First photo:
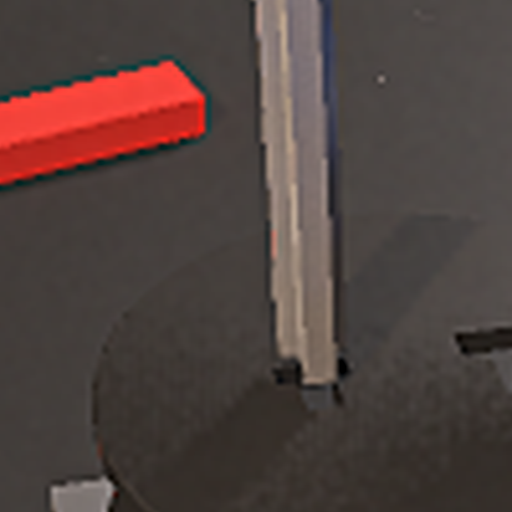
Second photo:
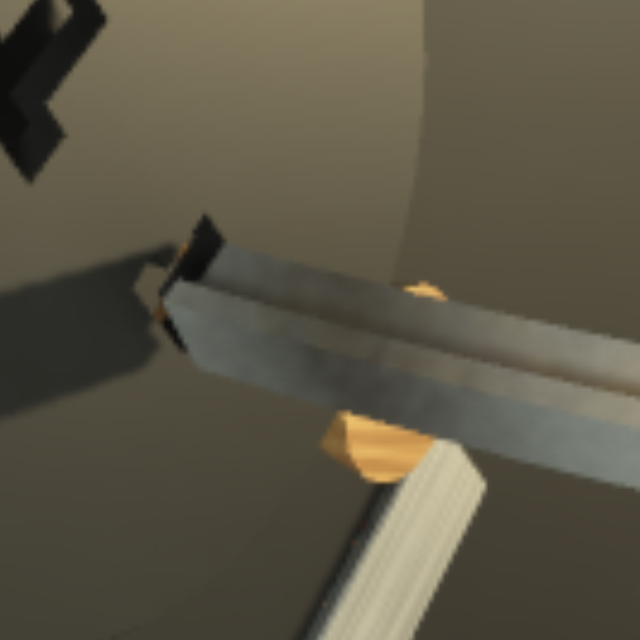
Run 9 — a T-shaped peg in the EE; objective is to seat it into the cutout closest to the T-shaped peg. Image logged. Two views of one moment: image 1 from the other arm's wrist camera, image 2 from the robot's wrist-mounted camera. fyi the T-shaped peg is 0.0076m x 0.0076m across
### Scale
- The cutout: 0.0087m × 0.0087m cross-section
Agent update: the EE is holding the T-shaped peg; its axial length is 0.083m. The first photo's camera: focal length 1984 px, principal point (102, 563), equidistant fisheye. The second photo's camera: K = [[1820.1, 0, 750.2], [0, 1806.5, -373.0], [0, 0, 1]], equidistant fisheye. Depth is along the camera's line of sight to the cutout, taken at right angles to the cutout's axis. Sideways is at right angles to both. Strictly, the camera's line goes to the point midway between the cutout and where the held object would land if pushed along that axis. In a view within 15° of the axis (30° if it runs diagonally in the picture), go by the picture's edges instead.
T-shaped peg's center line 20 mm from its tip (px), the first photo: (309, 220)

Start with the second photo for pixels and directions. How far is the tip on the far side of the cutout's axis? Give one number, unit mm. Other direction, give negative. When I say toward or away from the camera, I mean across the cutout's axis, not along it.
-0.6
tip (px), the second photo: (203, 295)
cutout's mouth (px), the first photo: (317, 385)
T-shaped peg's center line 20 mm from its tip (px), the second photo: (452, 363)
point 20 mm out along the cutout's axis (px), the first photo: (319, 238)

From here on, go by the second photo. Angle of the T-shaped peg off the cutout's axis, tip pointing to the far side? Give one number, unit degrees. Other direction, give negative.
-3.9
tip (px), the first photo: (315, 363)
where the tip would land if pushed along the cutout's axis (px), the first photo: (315, 379)
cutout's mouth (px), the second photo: (188, 275)

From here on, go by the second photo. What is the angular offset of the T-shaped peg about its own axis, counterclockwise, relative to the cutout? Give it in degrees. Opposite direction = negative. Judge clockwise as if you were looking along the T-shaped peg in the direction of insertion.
-5.8
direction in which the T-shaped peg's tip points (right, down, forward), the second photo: [-0.94, -0.07, 0.32]
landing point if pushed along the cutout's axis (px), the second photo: (179, 287)

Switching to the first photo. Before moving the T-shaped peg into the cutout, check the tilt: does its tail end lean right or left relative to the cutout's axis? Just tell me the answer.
left

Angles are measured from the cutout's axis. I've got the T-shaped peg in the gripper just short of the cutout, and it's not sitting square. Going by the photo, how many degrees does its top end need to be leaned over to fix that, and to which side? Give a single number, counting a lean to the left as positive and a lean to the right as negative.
-2.6°
